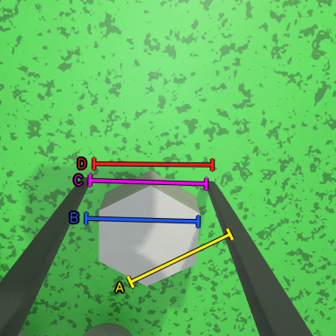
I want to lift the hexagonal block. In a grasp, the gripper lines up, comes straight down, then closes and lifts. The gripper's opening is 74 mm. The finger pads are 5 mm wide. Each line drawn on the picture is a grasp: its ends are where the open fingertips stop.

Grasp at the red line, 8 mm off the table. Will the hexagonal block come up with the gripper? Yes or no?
No
